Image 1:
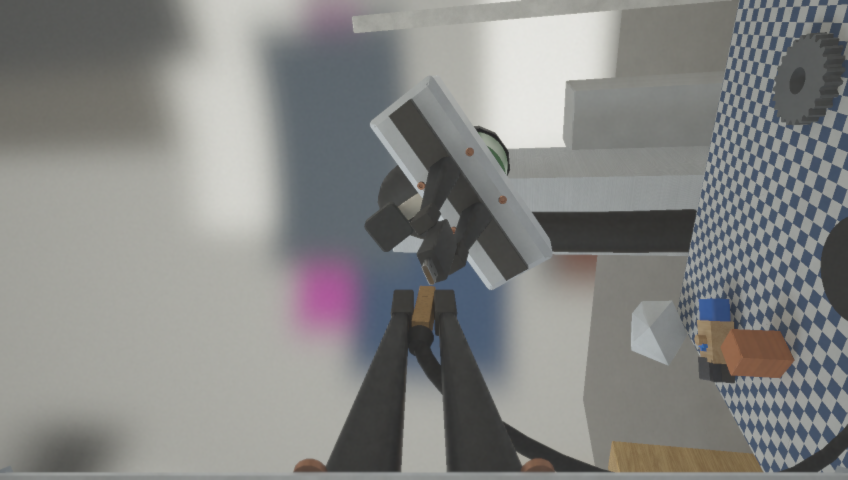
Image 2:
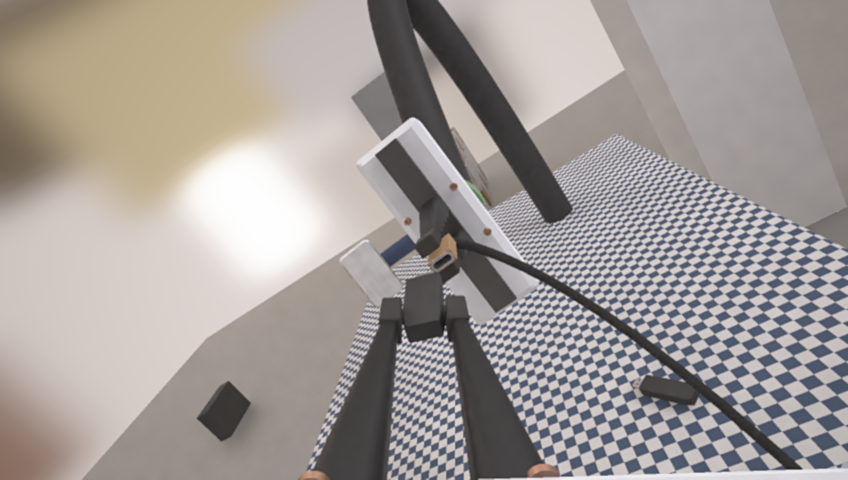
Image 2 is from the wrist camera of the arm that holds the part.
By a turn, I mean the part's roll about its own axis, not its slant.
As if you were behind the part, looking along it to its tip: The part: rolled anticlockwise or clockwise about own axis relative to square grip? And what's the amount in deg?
13° anticlockwise
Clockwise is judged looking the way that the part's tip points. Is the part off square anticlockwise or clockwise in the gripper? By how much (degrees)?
13° anticlockwise
